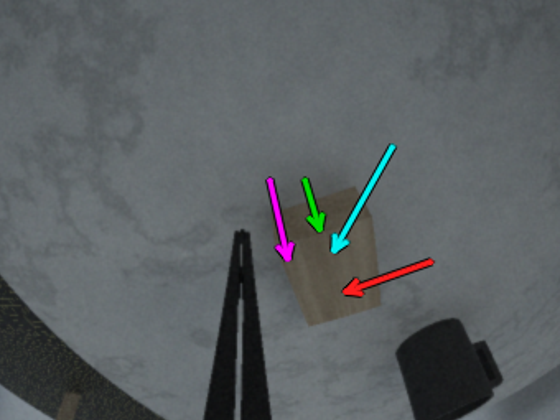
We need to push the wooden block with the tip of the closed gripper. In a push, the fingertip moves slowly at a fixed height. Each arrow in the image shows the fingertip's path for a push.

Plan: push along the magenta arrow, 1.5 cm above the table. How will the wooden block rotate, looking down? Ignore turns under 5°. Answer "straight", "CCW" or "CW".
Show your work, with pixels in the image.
The push goes from (269, 180) to (287, 258).
In the image, it goes mostly down.
The center of mass is at (331, 263).
The push's line passes left of the center of mass.
Pushing down, left of the center of mass, turns it counterclockwise.
Answer: CCW
